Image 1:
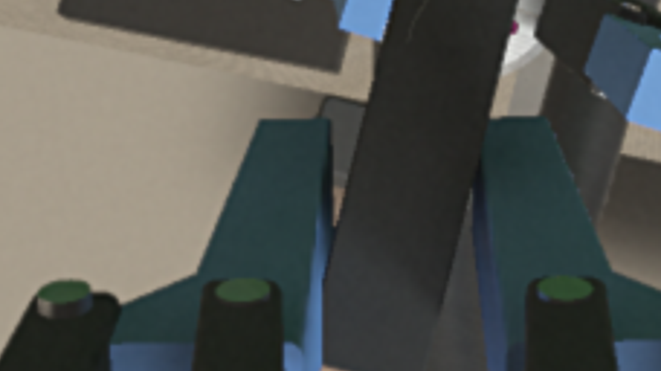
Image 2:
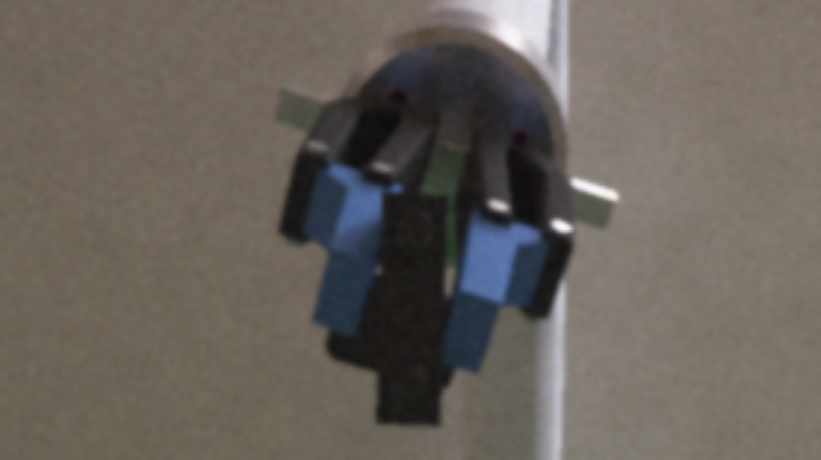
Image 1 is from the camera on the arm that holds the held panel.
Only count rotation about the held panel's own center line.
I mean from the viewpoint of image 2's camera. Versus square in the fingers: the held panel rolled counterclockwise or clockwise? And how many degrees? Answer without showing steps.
Counterclockwise, 14 degrees
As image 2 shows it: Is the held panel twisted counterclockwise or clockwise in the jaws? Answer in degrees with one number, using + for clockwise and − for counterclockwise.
-14
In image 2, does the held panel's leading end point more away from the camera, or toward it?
Toward
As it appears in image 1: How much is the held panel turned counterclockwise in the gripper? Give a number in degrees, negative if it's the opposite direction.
-14
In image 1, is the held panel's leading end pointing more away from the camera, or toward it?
Away
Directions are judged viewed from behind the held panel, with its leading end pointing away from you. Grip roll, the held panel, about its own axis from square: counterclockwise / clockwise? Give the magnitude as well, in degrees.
Clockwise, 14 degrees
